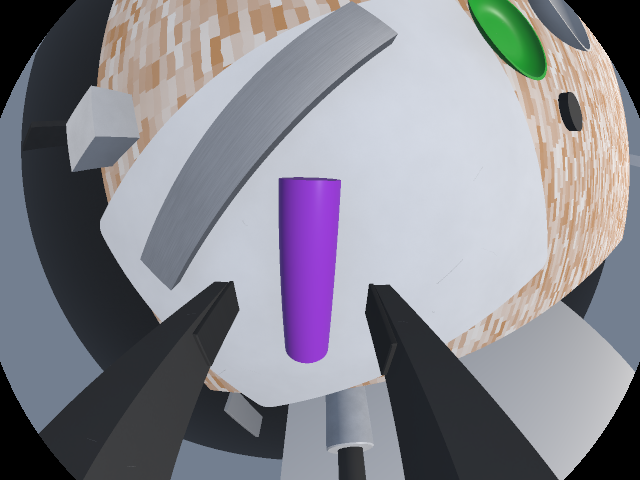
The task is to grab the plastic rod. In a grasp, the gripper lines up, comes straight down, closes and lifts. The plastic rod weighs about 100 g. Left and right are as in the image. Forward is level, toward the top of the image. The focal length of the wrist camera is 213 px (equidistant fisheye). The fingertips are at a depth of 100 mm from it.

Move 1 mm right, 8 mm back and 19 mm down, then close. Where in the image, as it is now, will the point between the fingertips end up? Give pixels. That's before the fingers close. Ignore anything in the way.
[305, 290]

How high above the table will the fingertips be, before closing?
31 mm

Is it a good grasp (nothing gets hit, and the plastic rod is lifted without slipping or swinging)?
No.

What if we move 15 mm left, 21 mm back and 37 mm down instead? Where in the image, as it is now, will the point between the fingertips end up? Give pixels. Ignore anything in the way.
[284, 292]

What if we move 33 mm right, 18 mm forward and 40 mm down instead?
[357, 237]

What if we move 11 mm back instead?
[301, 316]
